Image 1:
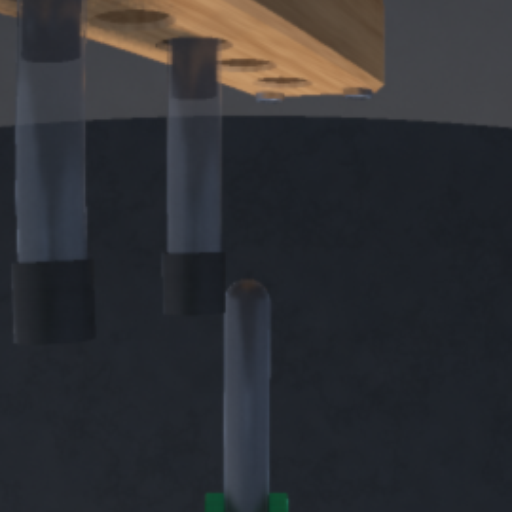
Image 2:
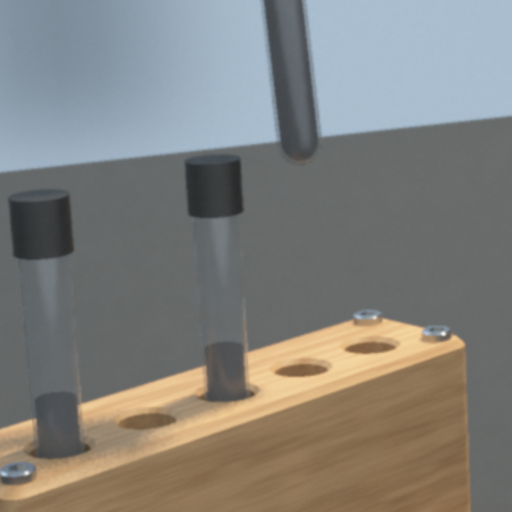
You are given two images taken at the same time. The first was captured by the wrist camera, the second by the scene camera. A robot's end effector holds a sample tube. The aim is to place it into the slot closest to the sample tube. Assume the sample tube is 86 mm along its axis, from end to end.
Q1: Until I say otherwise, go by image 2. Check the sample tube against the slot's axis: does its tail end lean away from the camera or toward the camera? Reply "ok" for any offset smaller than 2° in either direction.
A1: ok

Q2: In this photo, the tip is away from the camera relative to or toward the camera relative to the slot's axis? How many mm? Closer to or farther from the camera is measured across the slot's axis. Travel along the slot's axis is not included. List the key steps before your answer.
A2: Image 2: tip at (302, 164), slot at (301, 367)
Image 1: tip at (247, 279), slot at (243, 65)
Let g be the gap along the axis, d the offset away from image 2's camera, and s the offset to the right in image 2
s ≈ 2.5 mm
In image 2 it looks 41.6 mm out along the axis: 0.95 g + 0.3 d = 41.6
In image 1 it looks 0.9 mm across the axis (right is positive): 0.95 d - 0.31 s = 0.9
Solving: g = 43.2 mm, d = 1.8 mm
Answer: 1.8 mm away

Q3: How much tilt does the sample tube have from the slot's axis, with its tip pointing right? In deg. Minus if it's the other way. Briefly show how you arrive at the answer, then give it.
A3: Tip at (302, 164)
30 mm back along its center line: (285, 20)
If it were straight, that would be at (294, 19)
The difference has a component of 9.4 px left
At about 4.93 px/mm, that's 9.4 / 4.93 = 1.9 mm
Its tail end leans asin(1.9 / 30) = 4° that way, so its tip points right
Answer: +4

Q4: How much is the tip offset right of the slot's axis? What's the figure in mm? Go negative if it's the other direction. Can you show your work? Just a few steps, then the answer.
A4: Tip at (302, 164), slot at (301, 367)
Gap along the axis ≈ 43.0 mm
Pushed straight in, it lands at (312, 364)
Its miss has a component of 11.7 px right
Scale that way ≈ 4.75 px/mm
Offset = 11.7 / 4.75 = 2.5 mm
Answer: +2.5
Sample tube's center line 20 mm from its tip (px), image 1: (246, 378)
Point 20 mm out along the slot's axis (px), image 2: (296, 275)
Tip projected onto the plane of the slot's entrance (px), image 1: (247, 68)

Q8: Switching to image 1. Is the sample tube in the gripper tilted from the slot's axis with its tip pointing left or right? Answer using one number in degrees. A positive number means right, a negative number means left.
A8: 0
